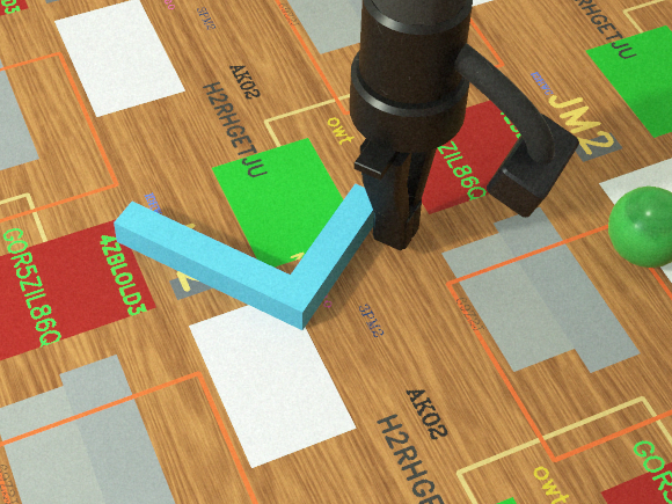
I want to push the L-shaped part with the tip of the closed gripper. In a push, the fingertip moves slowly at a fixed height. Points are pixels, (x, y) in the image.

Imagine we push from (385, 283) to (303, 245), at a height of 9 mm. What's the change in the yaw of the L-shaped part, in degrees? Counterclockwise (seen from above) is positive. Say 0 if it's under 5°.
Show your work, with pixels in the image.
In the image, it goes mostly left.
The center of mass is at (262, 256).
The push's line passes above the center of mass.
Pushing left, above the center of mass, turns it counterclockwise.
Answer: 8
